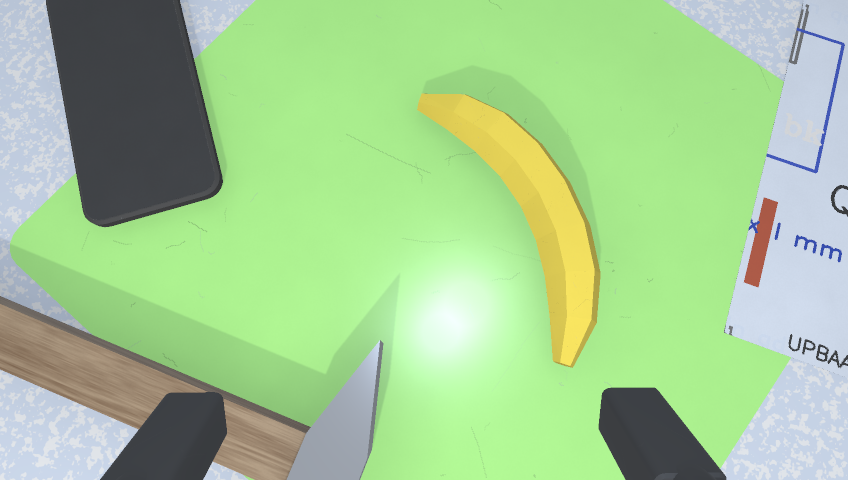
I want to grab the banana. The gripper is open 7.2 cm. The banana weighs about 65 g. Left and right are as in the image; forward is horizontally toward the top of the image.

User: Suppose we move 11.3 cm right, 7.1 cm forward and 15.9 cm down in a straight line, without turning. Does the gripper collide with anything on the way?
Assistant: Yes.
